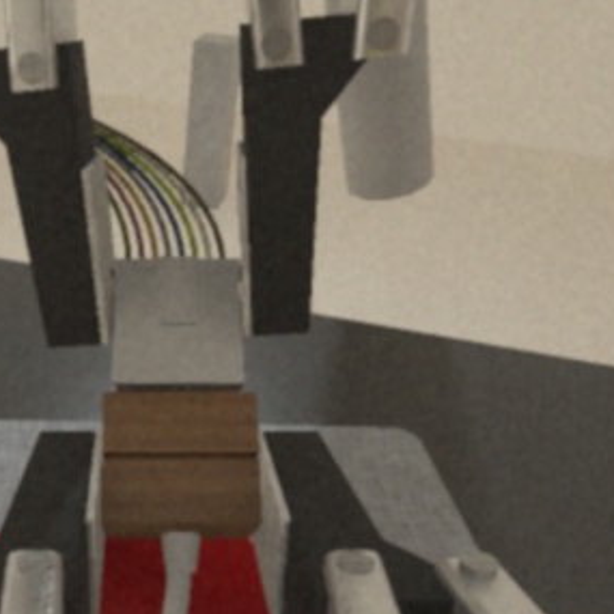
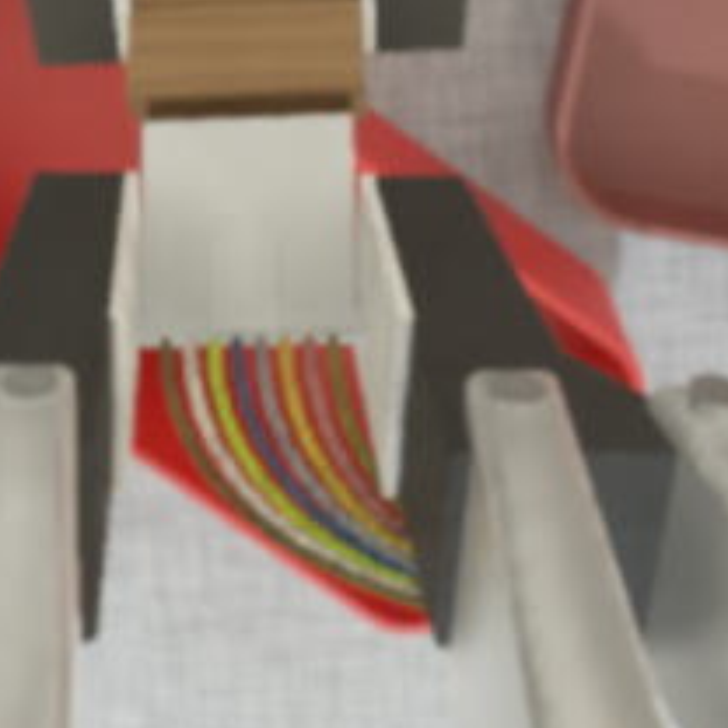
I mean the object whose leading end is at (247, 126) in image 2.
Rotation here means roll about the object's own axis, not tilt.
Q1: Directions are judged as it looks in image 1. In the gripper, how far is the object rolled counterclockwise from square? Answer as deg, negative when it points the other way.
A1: -7
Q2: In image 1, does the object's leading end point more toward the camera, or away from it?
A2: Toward
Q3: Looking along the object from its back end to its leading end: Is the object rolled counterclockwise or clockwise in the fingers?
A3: Counterclockwise
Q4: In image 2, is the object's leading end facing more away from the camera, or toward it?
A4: Away
